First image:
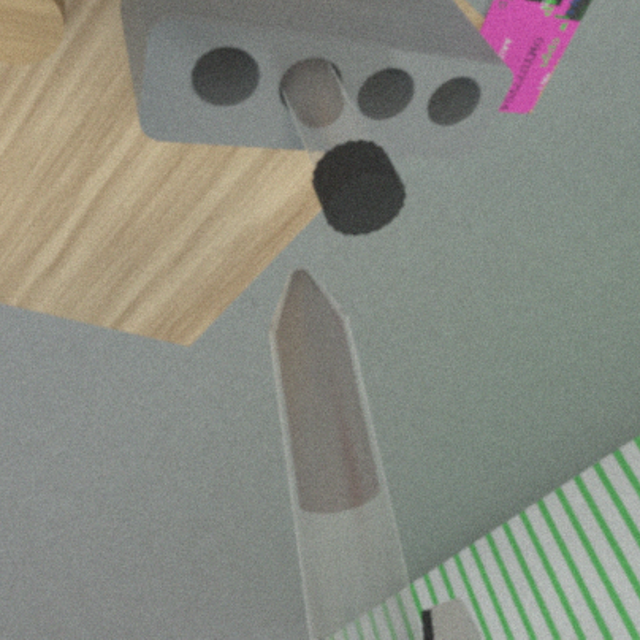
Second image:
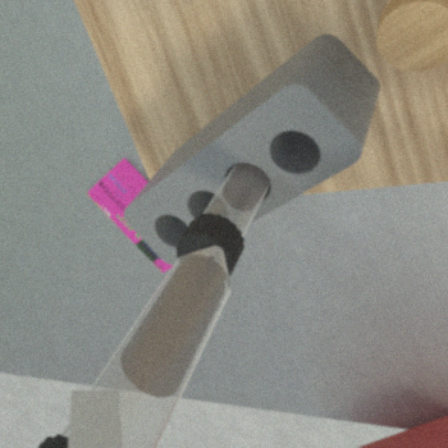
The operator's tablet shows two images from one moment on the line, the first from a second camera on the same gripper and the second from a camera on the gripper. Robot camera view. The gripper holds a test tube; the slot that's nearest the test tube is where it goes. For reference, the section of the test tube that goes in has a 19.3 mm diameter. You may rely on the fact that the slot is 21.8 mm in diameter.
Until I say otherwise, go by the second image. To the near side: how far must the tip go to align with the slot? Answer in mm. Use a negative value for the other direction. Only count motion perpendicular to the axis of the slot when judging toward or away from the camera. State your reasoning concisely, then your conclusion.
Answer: The second image: tip at x=216, y=252, slot at x=293, y=153
The first image: tip at x=299, y=272, slot at x=226, y=79
Let g be the gap along the axis, d the offset away from the second image's camera, and s the offset to the right in the second image
s ≈ -8.3 mm
In the second image it looks 41.7 mm out along the axis: 0.51 g + 0.86 d + 0.03 s = 41.7
In the first image it looks 2.0 mm across the axis (right is positive): 1.0 d + 0.01 s = 2.0
Solving: g = 78.7 mm, d = 2.1 mm
=> 2.1
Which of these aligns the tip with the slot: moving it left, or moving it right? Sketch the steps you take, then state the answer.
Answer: Tip at x=216, y=252, slot at x=293, y=153
Gap along the axis ≈ 78.1 mm
Pushed straight in, it lands at x=274, y=148
Its miss has a component of 19.5 px left
Scale that way ≈ 2.34 px/mm
Offset = 19.5 / 2.34 = 8.3 mm
=> Right
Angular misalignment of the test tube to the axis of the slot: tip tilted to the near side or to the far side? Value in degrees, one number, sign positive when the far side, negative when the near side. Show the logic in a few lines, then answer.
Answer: Tip at x=216, y=252
50 mm back along its center line: x=162, y=347
If it were straight, that would be at x=156, y=360
The difference has a component of 12.8 px to the near side
At about 2.19 px/mm, that's 12.8 / 2.19 = 5.8 mm
Its rear end leans asin(5.8 / 50) = 7° that way, so its tip points to the far side
=> 7
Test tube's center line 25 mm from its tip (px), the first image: x=314, y=354
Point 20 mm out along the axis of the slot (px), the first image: x=238, y=115
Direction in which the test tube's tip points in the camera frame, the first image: [-0.20, -0.75, 0.63]
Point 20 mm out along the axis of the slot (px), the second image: x=282, y=175
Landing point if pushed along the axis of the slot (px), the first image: x=239, y=98
